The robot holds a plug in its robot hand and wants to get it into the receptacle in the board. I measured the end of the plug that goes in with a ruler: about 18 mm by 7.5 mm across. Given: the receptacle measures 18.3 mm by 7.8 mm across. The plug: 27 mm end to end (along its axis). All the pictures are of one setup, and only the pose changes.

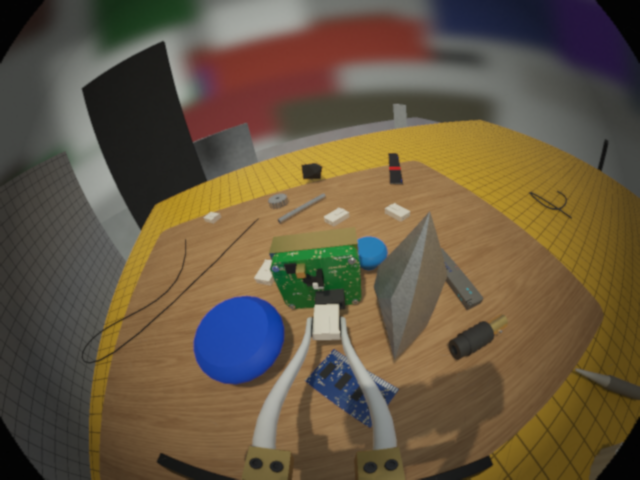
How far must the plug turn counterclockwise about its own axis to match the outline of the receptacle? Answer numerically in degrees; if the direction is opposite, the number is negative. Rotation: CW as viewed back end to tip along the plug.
3

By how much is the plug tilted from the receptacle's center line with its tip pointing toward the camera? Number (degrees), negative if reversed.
-6

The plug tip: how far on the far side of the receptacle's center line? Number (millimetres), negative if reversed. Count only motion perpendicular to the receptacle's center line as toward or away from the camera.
0.4

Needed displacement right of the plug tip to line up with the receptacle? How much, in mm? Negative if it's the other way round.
2.6

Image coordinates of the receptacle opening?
(330,306)

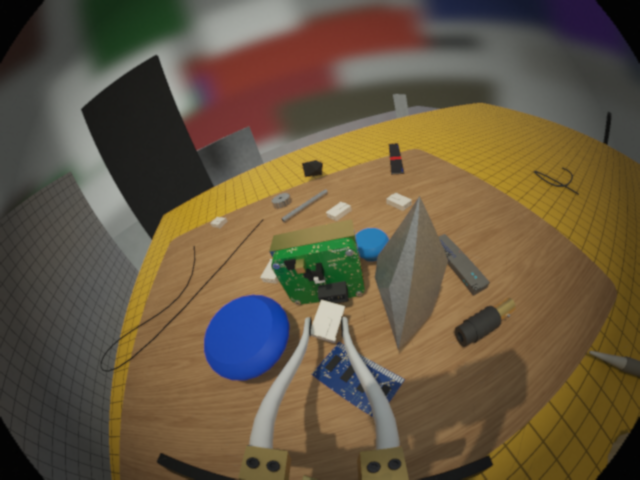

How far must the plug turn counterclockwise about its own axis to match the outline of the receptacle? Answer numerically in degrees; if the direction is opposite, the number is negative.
13

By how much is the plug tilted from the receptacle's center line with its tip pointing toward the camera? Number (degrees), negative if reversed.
12

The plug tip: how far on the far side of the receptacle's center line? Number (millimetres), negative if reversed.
-1.9

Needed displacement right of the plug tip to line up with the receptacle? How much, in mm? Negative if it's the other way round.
0.4

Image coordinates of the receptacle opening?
(333,299)

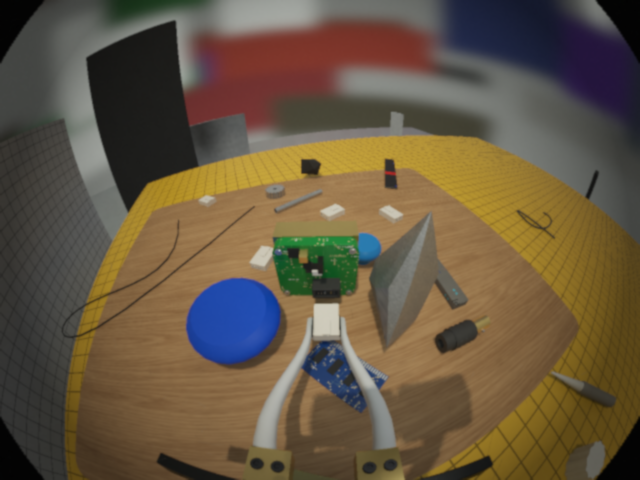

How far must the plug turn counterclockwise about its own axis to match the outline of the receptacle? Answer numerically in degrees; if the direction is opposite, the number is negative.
0

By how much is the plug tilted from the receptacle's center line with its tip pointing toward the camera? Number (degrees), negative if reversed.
0

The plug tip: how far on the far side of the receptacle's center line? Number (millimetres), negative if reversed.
0.0

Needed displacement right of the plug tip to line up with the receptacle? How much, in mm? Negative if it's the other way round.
0.0

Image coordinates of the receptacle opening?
(326,294)

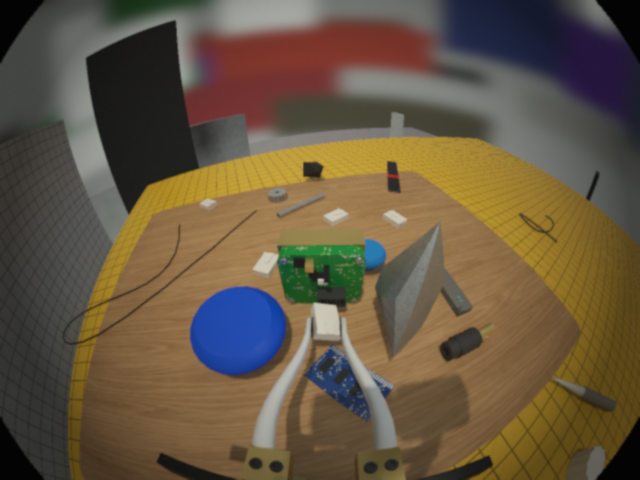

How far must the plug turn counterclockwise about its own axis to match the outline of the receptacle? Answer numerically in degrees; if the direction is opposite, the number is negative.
22

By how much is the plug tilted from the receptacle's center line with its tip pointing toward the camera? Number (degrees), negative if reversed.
-2

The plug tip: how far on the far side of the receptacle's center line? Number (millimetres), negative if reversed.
-2.8

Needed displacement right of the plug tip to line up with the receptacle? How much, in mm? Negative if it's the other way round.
6.6

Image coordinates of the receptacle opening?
(331,303)

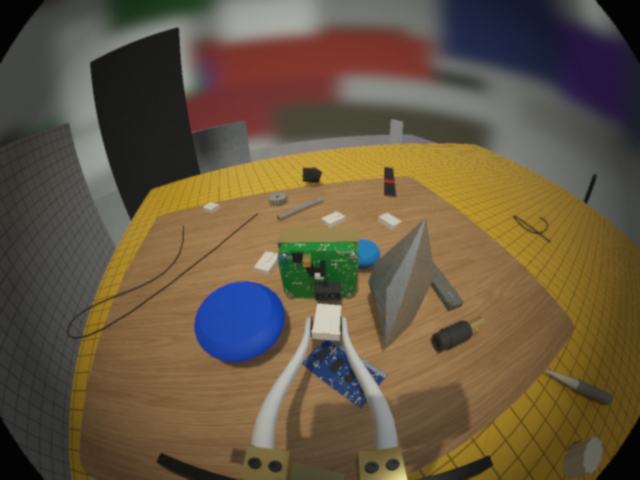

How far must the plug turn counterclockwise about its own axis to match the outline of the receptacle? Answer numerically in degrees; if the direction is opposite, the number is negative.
2

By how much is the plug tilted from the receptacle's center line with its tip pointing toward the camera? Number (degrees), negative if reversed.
-5

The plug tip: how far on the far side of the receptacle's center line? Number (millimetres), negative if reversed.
-7.8

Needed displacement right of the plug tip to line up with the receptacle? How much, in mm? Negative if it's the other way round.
-0.8

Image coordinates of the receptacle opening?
(328,296)

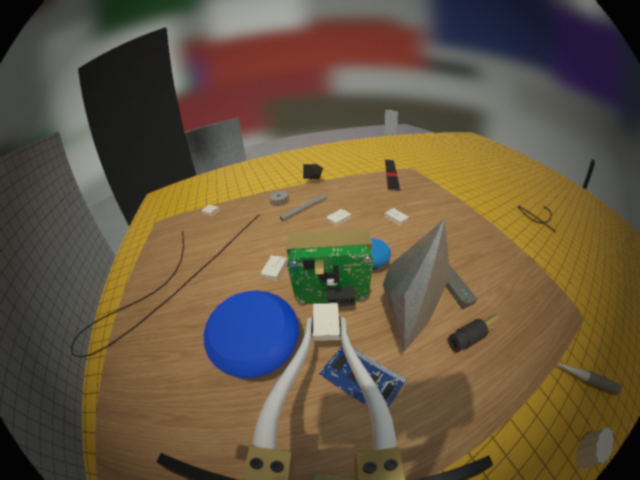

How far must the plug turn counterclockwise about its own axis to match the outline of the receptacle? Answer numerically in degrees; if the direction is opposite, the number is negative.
2

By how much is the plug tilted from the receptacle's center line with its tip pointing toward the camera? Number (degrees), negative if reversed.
0

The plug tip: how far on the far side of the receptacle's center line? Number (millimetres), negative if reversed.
-7.6

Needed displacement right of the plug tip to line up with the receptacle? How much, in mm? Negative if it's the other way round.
13.0

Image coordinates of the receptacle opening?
(341,302)

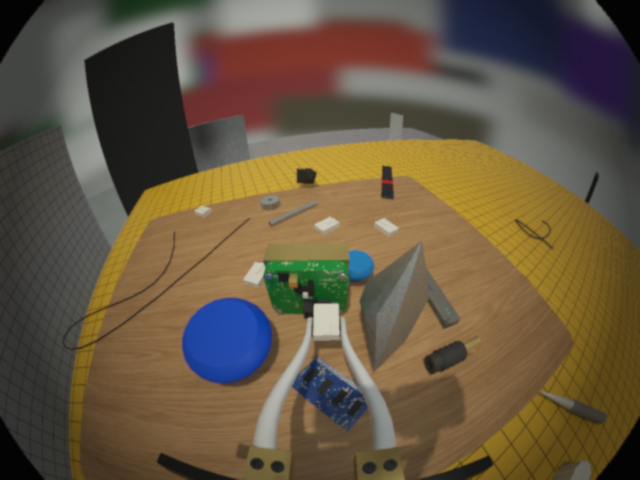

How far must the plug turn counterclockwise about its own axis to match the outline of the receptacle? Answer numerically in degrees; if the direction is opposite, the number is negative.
0

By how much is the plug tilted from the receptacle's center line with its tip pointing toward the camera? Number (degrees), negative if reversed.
0

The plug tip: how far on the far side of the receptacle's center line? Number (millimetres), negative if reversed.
-13.6

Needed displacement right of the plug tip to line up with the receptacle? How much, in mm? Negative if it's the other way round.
-7.1

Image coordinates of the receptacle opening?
(317,315)

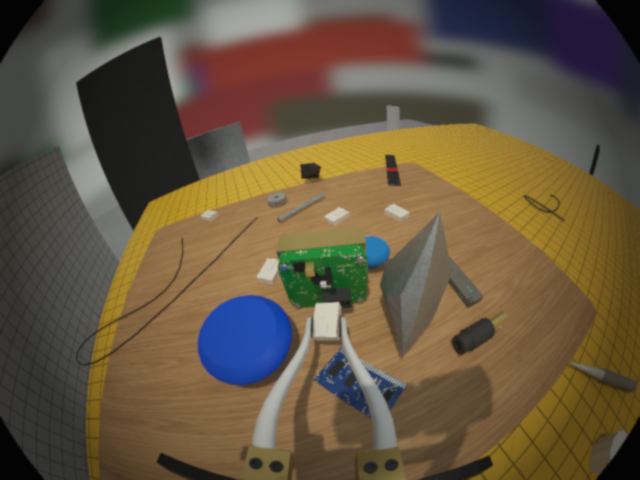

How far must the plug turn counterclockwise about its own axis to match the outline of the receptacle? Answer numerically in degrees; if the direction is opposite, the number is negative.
-11

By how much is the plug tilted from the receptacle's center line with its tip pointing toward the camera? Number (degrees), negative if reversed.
8

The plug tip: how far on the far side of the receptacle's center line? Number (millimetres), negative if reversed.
-3.5

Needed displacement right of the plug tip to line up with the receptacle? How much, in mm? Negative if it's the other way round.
6.5

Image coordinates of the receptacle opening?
(337,304)
